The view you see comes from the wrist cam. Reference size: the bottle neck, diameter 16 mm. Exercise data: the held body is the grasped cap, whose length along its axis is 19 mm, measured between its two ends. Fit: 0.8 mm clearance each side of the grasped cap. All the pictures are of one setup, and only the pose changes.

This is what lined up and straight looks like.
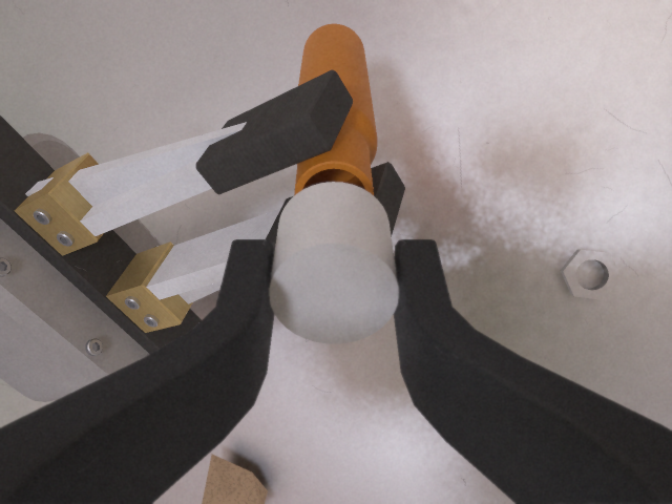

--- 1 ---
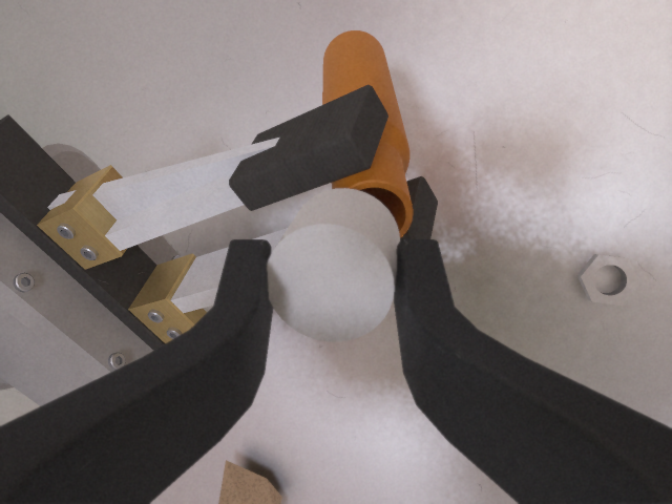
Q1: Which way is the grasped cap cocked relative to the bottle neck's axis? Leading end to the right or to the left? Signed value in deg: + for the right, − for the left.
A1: 8
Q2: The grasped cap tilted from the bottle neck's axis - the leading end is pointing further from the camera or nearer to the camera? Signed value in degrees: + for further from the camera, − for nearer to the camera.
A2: 14
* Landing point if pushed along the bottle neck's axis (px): (344, 217)

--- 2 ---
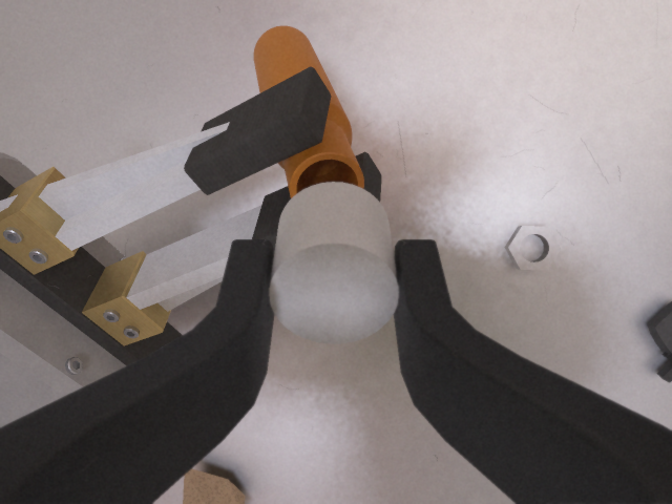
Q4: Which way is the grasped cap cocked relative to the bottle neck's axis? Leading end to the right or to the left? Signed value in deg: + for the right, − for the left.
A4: 9
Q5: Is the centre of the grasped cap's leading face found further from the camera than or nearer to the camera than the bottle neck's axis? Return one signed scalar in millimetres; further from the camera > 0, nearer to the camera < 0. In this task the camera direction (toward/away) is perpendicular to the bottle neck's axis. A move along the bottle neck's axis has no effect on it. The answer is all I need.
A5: -1.3
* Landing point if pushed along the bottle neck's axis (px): (319, 184)
